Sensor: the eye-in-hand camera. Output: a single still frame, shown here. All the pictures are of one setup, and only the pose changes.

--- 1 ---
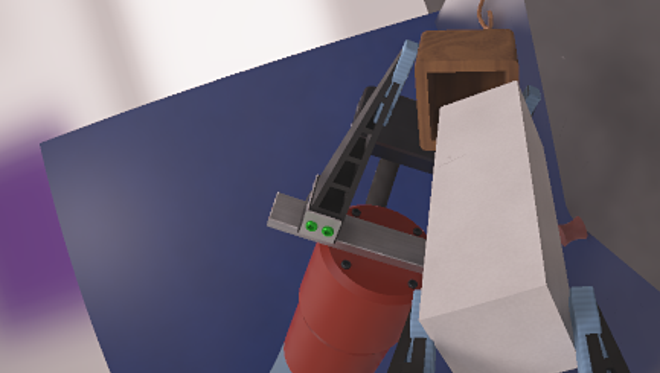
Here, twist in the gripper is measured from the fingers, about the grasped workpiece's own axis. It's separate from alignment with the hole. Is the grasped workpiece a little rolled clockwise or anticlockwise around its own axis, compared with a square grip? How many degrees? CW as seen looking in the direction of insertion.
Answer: 20° anticlockwise

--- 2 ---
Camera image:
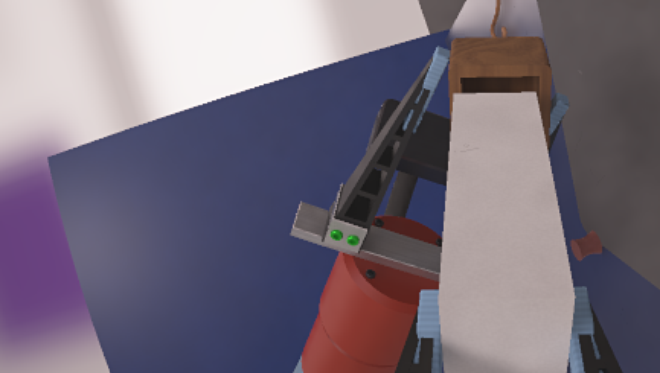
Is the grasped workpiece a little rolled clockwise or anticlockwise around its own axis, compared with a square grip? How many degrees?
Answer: 0°

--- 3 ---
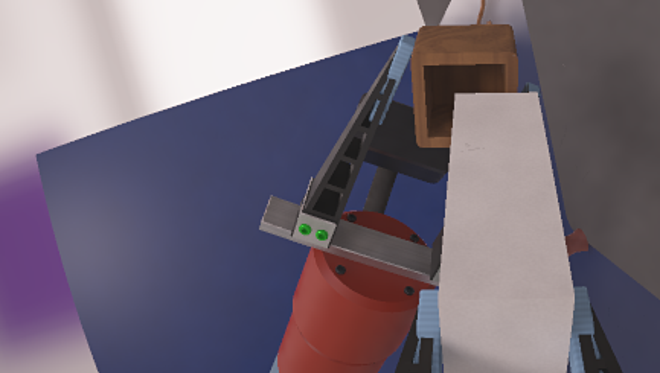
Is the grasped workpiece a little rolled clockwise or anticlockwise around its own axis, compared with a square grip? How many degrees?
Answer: 0°

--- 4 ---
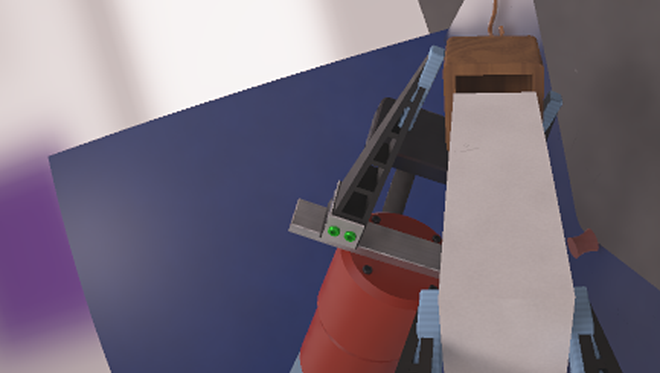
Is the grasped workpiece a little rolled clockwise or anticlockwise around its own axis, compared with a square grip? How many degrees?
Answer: 0°

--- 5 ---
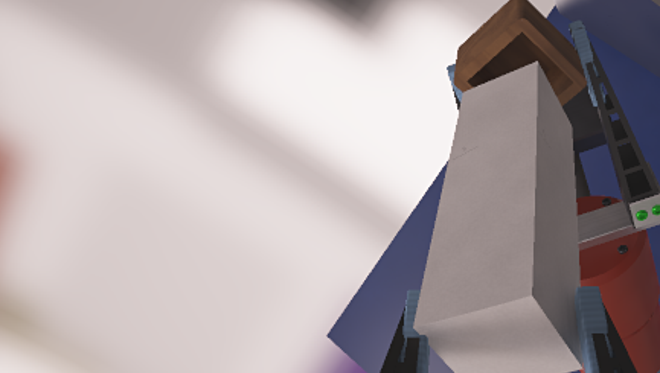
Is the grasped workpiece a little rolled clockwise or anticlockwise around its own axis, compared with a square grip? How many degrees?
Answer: 27° anticlockwise

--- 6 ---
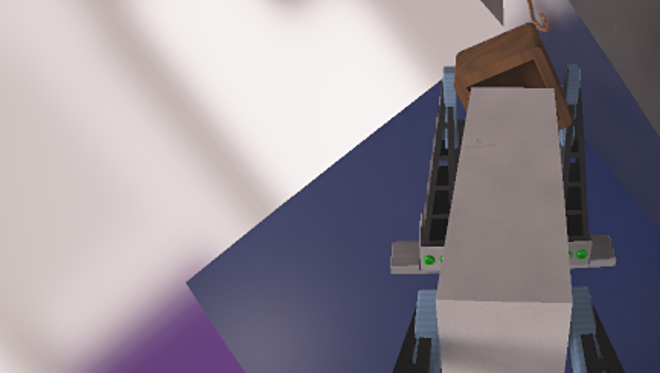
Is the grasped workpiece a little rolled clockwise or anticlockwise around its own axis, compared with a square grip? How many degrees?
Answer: 0°

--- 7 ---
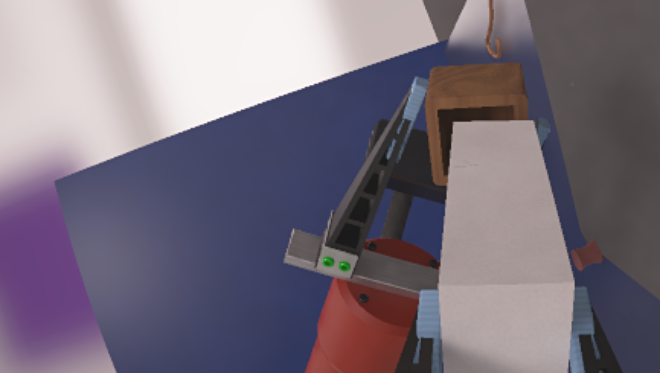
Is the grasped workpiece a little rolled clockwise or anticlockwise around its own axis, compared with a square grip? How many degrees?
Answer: 0°

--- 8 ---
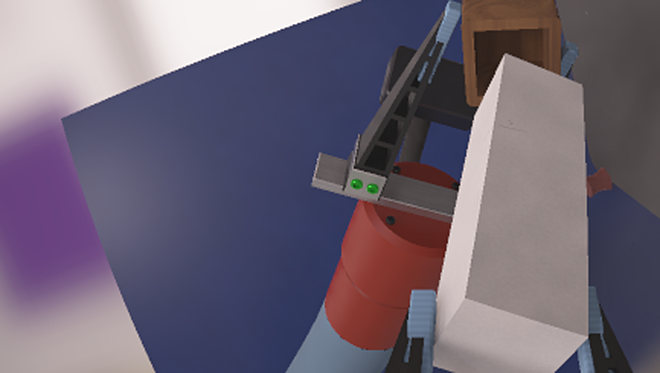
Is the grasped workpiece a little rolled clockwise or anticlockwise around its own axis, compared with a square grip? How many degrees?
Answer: 22° clockwise
